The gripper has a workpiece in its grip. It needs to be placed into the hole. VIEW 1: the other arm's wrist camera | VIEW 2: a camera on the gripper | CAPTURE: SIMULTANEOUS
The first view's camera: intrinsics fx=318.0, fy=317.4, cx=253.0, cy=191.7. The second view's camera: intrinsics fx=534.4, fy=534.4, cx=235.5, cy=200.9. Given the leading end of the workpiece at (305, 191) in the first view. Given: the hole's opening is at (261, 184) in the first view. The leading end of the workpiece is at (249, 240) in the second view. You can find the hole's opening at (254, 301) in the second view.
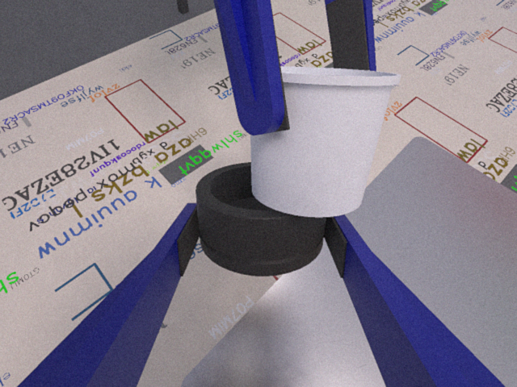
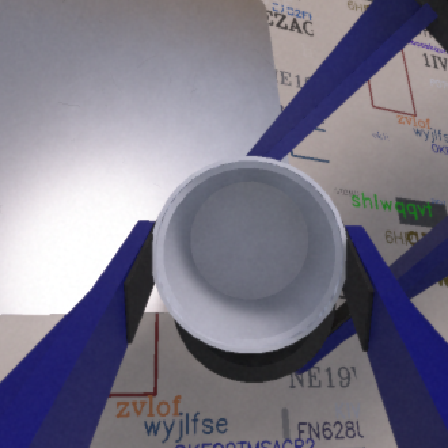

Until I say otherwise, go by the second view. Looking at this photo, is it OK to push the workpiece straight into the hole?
Not yet. Swing the workpiece's back end 3.1 deg right, pivoting on its leading end. Shift the workpiece 1.7 mm right and 18.5 mm down in the image. Then slide it straight in.
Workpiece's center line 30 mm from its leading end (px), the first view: (316, 99)
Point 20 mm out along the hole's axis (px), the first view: (262, 132)
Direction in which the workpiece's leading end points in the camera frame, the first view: [-0.04, 0.91, 0.41]
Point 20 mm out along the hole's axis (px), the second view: (259, 316)
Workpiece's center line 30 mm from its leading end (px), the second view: (248, 251)
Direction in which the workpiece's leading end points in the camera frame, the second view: [0.03, -0.01, 1.00]
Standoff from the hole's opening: 2.9 mm
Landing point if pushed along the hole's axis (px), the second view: (248, 239)
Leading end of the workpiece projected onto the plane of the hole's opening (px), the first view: (305, 198)
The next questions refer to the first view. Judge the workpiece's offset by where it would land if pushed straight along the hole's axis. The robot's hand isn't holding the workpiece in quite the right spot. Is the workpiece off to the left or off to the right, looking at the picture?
It's off to the right.
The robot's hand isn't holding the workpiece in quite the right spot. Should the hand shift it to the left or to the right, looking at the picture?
It should shift it to the left.
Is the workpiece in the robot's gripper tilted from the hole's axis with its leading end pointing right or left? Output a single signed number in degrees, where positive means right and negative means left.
-1.8
